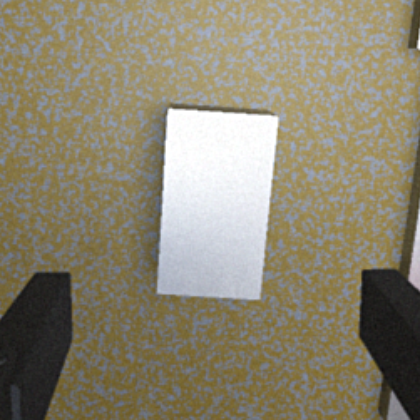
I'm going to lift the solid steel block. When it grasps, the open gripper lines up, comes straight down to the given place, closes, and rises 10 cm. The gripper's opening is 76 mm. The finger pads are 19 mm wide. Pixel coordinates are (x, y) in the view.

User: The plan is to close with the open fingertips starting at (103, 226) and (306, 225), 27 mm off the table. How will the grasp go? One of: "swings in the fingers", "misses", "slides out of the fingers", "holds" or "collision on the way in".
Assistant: misses
